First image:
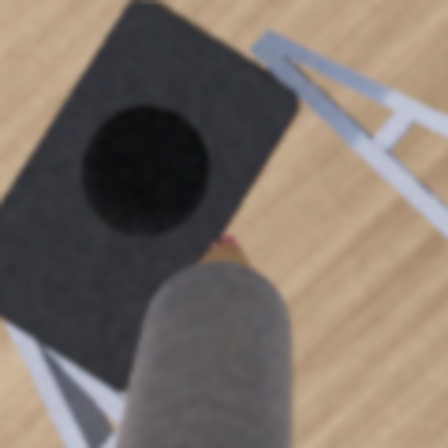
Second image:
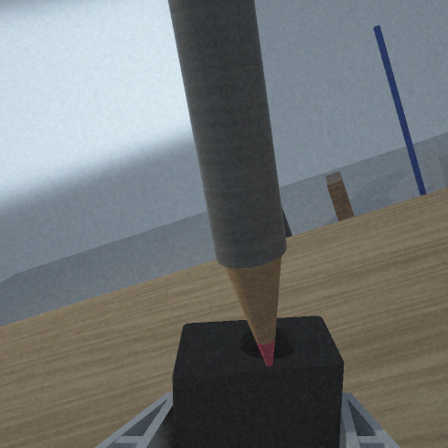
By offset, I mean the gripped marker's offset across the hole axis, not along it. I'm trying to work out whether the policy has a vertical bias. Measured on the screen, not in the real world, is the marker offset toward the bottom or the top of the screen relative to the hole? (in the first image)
Bottom
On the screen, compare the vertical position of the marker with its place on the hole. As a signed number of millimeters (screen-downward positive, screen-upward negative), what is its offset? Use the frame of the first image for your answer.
+9.2 mm
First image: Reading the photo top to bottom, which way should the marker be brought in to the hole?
Toward the top
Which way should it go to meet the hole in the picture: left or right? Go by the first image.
Left
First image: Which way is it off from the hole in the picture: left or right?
Right
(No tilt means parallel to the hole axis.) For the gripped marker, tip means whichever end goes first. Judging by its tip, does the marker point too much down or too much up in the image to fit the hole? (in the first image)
up
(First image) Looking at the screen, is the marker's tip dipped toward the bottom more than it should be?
No
